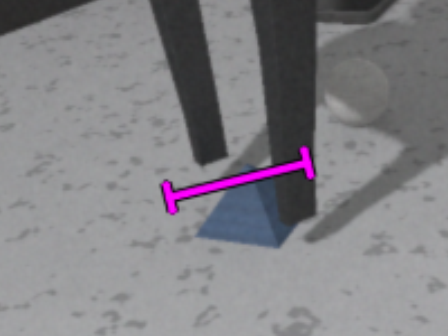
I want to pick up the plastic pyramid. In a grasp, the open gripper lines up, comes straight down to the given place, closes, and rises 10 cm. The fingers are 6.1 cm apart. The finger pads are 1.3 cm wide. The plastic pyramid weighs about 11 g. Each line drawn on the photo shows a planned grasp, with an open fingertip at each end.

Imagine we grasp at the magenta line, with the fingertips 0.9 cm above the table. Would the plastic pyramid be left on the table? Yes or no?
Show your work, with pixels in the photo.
Open fingertips: (169, 197) and (307, 162)
Way in: clear.
The fingers overlap it by 0.4 cm from their tips.
They meet a corner or a slope.
That's too steep for friction to hold.
Answer: Yes
